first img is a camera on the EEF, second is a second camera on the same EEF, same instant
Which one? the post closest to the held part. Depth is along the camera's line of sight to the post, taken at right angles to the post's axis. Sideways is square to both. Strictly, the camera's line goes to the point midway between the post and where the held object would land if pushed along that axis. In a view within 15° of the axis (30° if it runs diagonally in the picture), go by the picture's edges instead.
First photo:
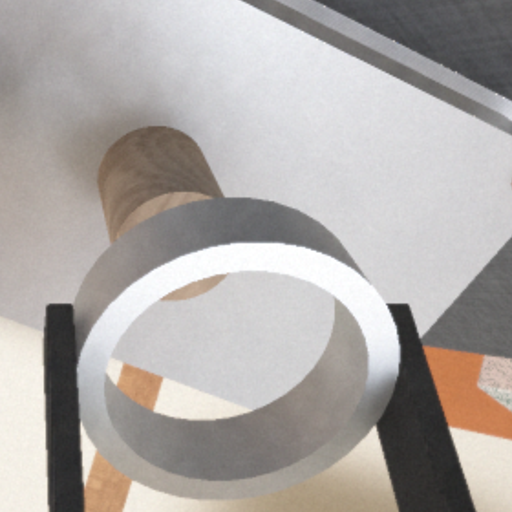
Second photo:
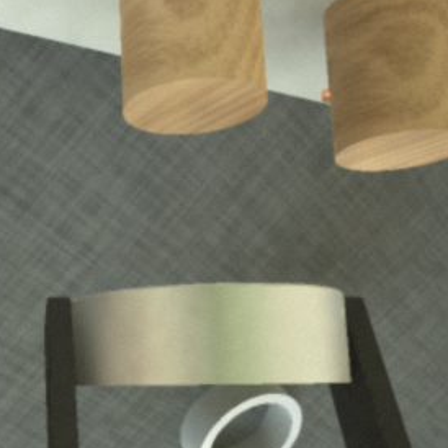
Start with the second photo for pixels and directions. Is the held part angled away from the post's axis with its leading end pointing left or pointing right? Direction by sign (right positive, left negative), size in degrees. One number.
0
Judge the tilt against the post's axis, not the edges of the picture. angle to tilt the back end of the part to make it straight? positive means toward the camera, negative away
+2°
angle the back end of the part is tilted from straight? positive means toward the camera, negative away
-2°
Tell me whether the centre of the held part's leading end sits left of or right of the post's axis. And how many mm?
0.5 mm left
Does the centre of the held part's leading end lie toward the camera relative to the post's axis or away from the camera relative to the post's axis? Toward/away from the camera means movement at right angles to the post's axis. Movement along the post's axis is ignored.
away
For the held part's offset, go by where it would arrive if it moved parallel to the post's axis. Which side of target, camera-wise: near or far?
Far.
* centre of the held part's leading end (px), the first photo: [214, 327]
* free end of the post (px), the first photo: [177, 248]
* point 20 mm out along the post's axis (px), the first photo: [204, 324]
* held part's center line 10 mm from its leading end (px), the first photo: [232, 376]
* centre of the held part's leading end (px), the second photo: [199, 299]
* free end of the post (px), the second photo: [193, 108]
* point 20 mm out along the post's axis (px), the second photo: [200, 250]
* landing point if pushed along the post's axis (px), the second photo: [190, 119]
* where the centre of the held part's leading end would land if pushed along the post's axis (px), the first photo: [176, 226]
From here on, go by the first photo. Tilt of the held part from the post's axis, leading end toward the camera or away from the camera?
away
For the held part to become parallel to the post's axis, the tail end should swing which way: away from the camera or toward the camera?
away
